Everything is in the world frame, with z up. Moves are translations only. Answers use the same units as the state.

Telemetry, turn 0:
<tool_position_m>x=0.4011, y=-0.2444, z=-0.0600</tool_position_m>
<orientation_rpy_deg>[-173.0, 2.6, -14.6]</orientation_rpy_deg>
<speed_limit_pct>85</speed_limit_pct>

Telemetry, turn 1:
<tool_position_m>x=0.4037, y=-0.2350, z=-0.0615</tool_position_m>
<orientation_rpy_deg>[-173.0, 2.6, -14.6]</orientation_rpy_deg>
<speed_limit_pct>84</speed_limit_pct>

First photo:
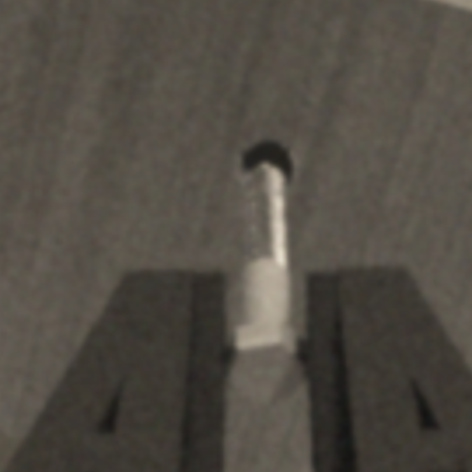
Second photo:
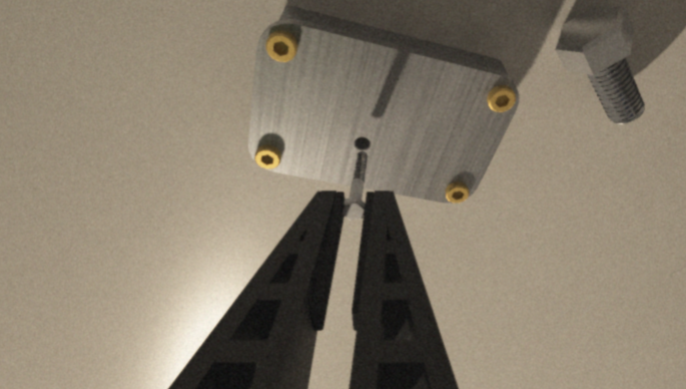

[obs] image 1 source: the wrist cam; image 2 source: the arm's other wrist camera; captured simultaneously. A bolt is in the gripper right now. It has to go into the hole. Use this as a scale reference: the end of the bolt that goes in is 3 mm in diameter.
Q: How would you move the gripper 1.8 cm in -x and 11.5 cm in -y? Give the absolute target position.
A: x=0.3857, y=-0.3500, z=-0.0615
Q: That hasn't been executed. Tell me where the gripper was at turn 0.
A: x=0.4011, y=-0.2444, z=-0.0600
